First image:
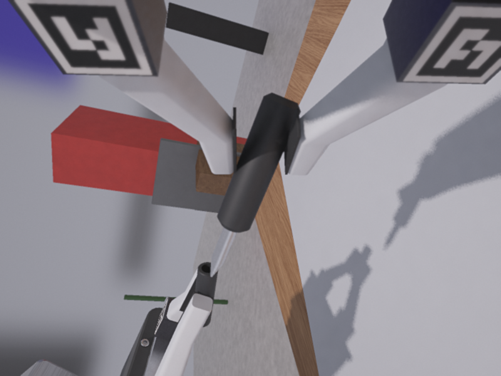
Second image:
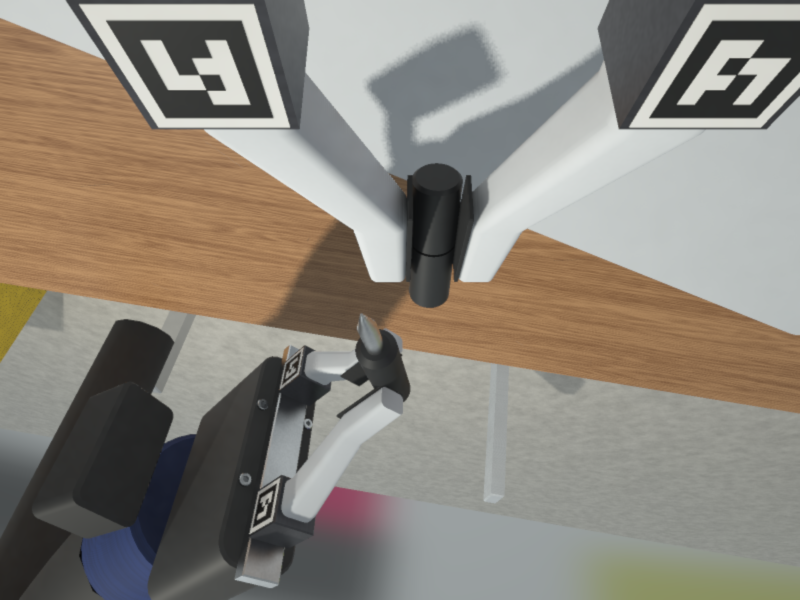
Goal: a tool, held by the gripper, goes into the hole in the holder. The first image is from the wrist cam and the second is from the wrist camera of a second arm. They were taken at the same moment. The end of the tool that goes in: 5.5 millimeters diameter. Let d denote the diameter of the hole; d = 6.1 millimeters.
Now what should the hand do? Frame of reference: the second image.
Swing the tool's back end 6° left and 12° closer to the camera, pivoting on its leading end. Shift the tool 16.5 mm right and 2.1 mm closer to the camera. Then guide it straight in.
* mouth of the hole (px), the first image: (208, 268)
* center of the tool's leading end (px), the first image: (211, 276)
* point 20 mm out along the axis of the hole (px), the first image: (212, 231)
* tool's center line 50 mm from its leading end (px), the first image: (259, 159)
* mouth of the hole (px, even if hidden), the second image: (429, 293)
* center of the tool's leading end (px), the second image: (361, 314)
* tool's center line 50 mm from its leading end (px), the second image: (387, 373)
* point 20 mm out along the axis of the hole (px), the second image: (425, 340)
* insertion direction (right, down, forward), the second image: [0.00, -0.62, -0.78]
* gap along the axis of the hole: 10.8 mm
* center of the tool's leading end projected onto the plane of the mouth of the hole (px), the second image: (358, 287)
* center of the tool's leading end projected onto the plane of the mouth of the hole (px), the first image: (208, 296)
